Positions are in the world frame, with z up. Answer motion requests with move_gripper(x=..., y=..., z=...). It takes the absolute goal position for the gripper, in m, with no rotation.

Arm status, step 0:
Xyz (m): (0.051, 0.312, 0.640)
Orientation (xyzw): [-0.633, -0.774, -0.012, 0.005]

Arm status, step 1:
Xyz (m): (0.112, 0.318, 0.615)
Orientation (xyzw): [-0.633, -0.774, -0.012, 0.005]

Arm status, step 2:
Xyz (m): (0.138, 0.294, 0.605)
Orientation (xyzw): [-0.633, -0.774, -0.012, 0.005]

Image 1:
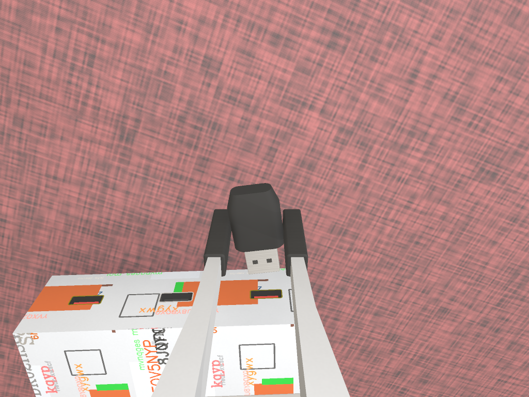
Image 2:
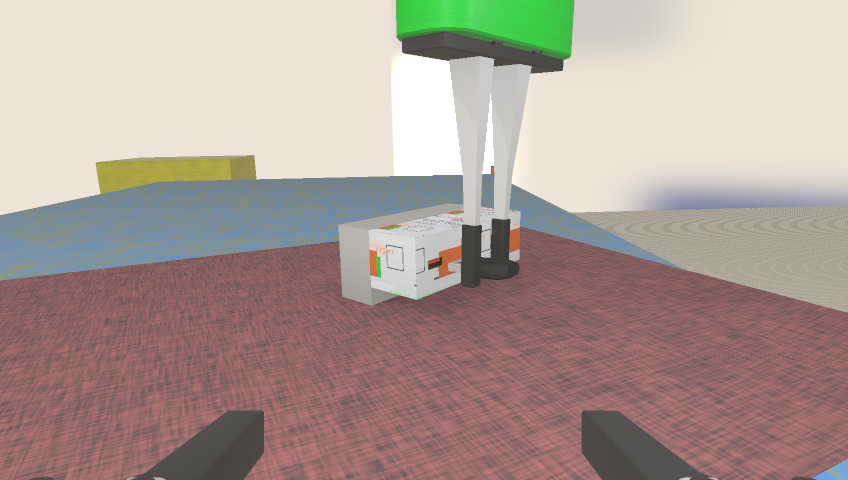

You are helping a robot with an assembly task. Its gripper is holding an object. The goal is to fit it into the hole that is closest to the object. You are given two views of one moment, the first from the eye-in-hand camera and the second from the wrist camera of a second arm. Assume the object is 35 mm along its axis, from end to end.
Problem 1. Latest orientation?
[-0.633, -0.774, -0.012, 0.005]
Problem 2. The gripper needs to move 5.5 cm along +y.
move_gripper(x=0.138, y=0.349, z=0.605)
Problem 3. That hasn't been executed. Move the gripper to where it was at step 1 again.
move_gripper(x=0.112, y=0.318, z=0.615)
